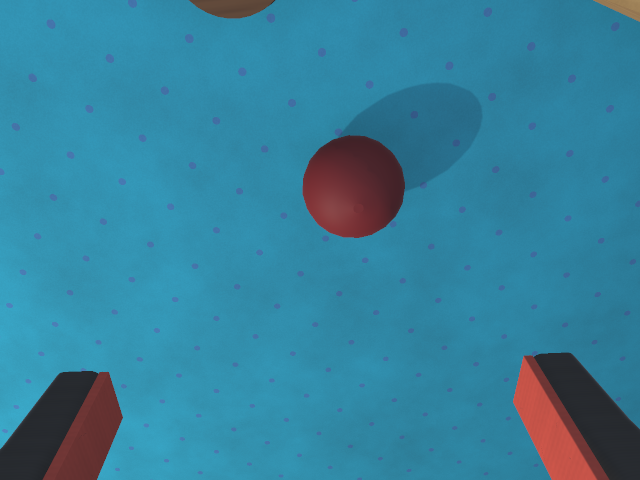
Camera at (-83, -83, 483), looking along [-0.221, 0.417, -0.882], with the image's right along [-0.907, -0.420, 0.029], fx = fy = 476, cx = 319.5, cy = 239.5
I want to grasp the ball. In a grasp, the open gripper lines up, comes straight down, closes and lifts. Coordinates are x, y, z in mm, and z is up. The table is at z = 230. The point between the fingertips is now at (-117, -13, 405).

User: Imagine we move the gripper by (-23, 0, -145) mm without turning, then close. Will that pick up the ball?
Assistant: Yes.

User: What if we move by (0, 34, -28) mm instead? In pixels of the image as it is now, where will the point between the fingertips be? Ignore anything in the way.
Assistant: (268, 393)

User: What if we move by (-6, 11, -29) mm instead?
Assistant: (319, 344)

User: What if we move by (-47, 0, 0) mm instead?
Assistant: (491, 441)

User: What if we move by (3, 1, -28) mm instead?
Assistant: (305, 310)

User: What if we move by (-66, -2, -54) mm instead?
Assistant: (486, 323)

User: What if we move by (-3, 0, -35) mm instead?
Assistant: (325, 300)
